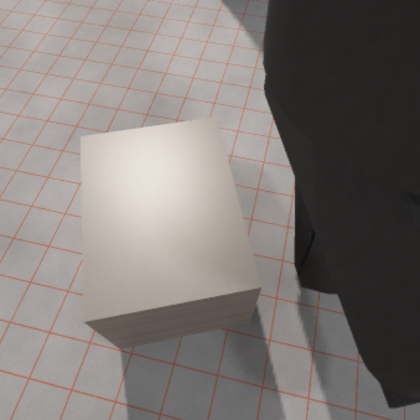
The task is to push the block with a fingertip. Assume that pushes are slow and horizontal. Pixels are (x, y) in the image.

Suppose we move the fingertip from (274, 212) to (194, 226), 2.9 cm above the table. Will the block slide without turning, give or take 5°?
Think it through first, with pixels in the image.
In the image, it goes mostly left.
The center of mass is at (168, 233).
The push's line passes through the center of mass.
Pushing left, through the center of mass, slides it with almost no turn.
Answer: Yes
